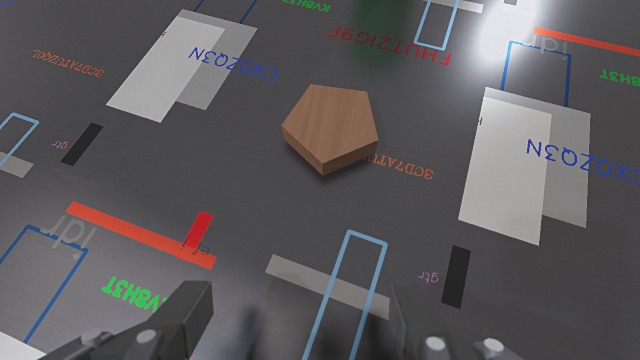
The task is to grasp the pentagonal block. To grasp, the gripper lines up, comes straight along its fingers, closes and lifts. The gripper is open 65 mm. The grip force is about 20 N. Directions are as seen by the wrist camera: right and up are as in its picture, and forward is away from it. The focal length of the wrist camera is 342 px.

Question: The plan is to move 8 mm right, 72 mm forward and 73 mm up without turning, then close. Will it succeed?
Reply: No

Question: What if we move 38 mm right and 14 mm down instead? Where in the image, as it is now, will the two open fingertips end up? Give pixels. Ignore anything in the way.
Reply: [316, 336] and [494, 340]

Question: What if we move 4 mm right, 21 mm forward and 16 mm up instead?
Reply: [236, 242] and [387, 245]

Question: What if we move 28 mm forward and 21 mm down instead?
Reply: [232, 322] and [376, 326]

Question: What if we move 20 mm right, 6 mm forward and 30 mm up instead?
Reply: [269, 214] and [439, 217]

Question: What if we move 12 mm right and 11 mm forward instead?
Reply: [250, 287] and [412, 291]

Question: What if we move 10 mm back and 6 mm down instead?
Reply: [204, 325] and [396, 329]
